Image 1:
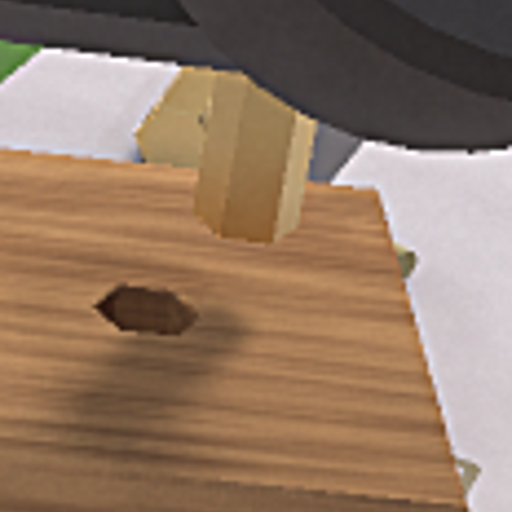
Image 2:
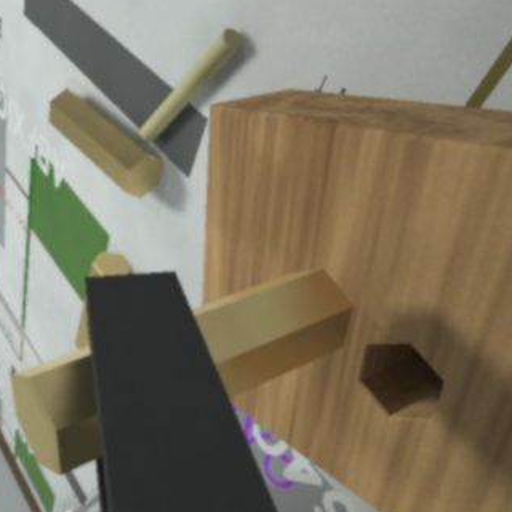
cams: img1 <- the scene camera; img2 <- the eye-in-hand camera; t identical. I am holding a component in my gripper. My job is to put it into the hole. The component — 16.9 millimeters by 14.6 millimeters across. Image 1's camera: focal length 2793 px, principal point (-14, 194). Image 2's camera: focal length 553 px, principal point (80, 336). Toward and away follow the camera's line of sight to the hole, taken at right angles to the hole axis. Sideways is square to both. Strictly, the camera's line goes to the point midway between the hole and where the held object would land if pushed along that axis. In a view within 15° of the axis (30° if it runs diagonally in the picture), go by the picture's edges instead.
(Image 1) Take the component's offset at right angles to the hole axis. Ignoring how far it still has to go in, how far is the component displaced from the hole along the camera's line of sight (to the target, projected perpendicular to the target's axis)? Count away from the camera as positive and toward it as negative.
+13.5 mm
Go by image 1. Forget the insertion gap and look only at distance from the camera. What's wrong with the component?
Too far from the camera.
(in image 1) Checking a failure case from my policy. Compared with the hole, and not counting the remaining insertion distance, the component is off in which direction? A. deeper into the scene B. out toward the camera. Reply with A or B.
A
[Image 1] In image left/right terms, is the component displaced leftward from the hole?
No
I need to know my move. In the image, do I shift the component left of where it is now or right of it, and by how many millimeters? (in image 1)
Left of it, 12.9 mm
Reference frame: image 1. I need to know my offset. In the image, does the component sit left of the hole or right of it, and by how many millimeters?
Right of it, 12.9 mm
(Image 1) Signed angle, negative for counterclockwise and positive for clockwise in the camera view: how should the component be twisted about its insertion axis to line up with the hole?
-2°
